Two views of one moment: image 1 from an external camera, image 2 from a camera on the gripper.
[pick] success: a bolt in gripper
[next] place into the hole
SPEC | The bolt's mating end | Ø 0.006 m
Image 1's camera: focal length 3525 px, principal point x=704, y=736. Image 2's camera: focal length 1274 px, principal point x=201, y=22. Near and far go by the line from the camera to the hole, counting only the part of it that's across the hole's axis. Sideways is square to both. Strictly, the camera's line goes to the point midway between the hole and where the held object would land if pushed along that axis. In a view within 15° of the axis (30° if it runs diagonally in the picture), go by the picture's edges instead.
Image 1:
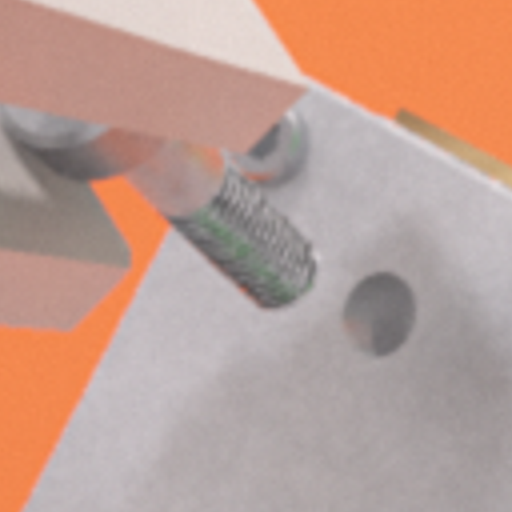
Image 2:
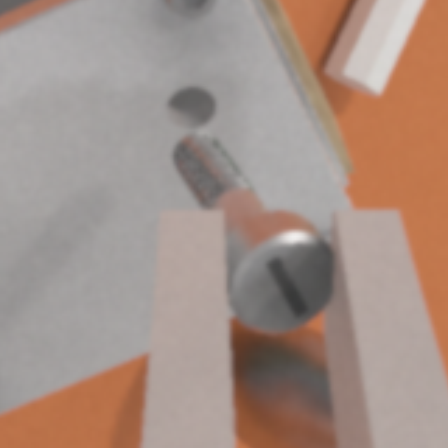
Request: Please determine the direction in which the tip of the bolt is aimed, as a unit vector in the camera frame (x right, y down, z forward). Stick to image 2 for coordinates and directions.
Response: [-0.31, -0.36, 0.88]
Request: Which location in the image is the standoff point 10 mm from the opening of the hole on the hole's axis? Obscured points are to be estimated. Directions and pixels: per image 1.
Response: x=303, y=282
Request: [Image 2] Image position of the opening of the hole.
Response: x=191, y=108
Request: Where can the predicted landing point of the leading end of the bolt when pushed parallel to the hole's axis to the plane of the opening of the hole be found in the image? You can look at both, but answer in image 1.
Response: x=365, y=310
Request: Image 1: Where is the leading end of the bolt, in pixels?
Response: x=283, y=275
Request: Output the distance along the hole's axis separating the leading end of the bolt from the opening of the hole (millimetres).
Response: 10.8 mm
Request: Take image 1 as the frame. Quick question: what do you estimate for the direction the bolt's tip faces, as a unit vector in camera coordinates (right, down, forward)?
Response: [0.35, 0.34, 0.87]
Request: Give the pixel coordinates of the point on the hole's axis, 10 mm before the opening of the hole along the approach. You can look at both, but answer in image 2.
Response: x=200, y=155
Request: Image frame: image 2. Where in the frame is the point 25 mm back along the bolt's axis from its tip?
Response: x=272, y=265
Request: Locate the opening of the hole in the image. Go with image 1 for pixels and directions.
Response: x=378, y=315
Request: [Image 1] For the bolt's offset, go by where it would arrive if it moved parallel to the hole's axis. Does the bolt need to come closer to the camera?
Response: Yes.
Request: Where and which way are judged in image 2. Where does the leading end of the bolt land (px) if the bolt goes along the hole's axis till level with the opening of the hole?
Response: x=185, y=101
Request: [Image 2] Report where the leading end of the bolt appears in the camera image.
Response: x=195, y=152
